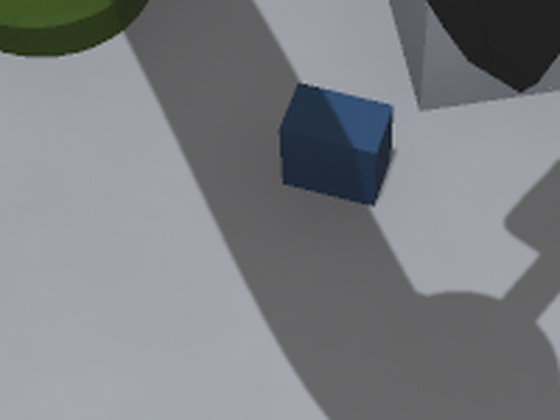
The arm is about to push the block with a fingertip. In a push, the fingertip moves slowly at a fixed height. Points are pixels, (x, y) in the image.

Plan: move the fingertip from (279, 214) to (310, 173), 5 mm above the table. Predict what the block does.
It slides, and turns clockwise by about 20° (seen from above).
